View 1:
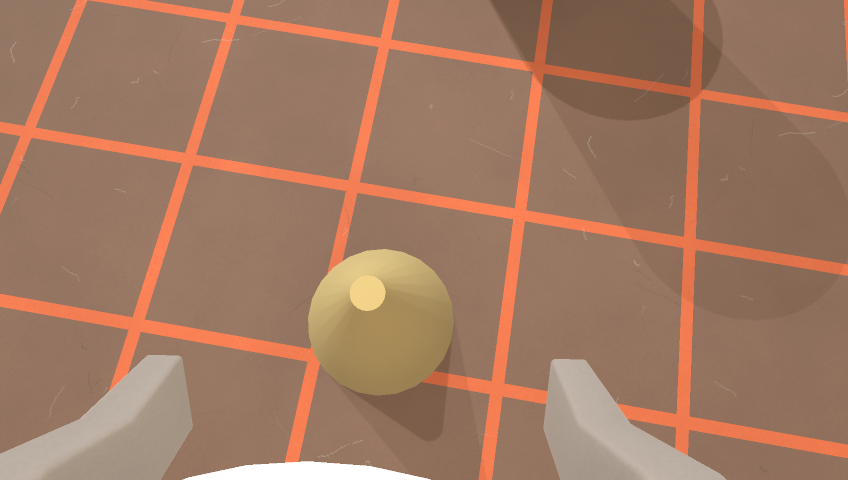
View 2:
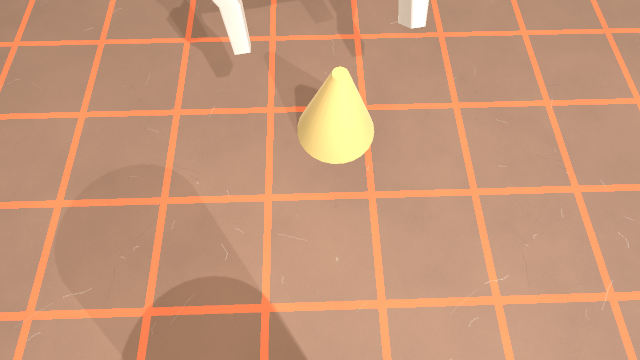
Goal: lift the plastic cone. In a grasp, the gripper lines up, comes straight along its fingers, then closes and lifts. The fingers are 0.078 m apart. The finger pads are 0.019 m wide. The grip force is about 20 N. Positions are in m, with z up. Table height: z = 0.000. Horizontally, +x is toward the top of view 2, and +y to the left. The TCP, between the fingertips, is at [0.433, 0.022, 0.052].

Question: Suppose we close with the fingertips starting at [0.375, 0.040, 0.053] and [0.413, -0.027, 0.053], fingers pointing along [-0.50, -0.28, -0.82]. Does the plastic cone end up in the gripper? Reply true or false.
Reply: false
